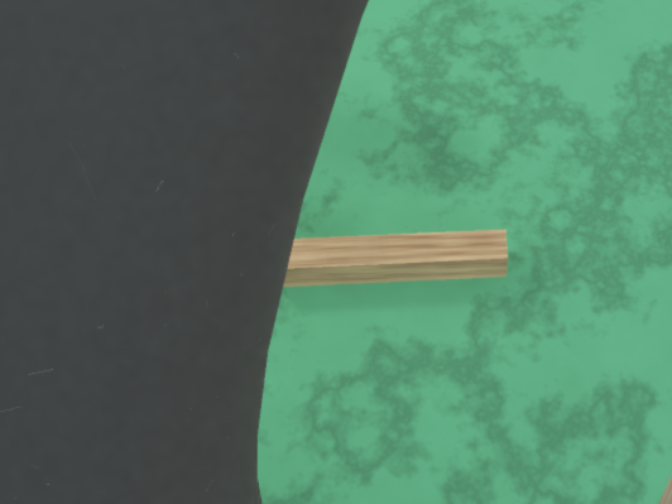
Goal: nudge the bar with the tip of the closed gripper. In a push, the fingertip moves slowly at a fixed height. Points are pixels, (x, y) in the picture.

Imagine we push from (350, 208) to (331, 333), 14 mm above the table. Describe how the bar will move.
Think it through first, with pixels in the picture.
In the picture, it goes mostly down.
The center of mass is at (390, 258).
The push's line passes left of the center of mass.
Pushing down, left of the center of mass, turns it counterclockwise.
Answer: It slides, and turns counterclockwise by about 45° (seen from above).
